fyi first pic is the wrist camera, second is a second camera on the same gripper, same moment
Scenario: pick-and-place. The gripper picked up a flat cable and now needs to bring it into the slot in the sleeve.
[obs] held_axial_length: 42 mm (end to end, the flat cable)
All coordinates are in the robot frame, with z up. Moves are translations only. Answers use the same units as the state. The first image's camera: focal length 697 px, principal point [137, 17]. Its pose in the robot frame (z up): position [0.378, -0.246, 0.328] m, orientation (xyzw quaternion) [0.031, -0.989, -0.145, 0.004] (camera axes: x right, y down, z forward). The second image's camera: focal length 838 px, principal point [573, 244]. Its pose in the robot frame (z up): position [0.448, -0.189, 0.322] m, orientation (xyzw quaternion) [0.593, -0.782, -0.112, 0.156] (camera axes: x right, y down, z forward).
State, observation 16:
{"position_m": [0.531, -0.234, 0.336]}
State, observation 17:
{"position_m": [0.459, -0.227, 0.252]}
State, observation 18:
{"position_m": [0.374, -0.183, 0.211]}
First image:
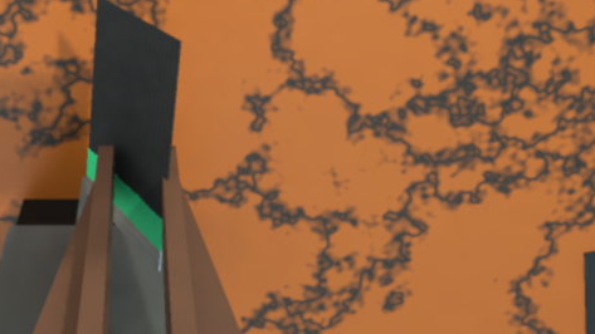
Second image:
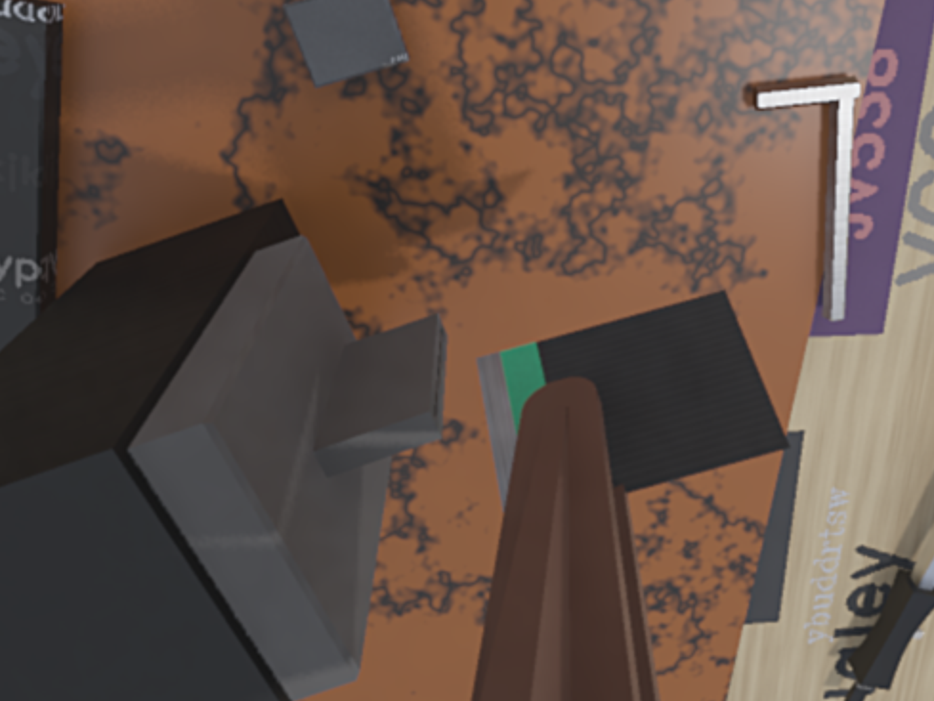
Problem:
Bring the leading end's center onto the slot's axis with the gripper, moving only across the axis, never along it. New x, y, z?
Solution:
[0.381, -0.183, 0.198]
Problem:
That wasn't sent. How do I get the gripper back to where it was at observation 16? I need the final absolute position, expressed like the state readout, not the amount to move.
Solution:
[0.531, -0.234, 0.336]
